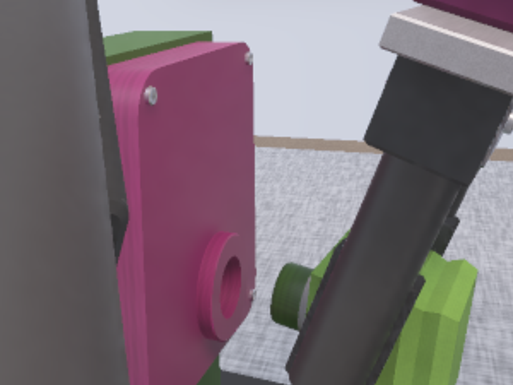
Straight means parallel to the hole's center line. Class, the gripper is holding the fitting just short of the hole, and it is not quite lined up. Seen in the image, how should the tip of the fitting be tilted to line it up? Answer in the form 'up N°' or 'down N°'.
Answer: down 8°
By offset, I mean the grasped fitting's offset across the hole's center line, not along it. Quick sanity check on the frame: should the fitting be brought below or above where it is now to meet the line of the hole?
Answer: Below
